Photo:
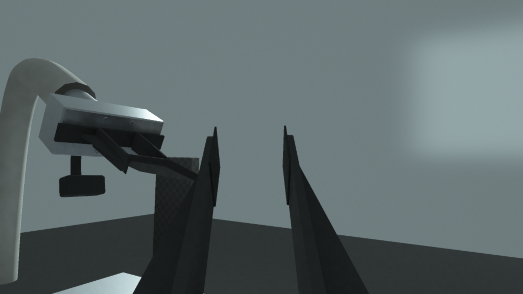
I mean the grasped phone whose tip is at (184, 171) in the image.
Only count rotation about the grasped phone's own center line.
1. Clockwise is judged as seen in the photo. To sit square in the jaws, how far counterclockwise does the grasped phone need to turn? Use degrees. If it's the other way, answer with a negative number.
20
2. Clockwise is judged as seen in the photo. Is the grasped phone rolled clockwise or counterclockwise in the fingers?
Clockwise
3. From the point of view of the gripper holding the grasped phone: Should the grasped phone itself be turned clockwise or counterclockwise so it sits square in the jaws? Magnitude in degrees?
20° clockwise
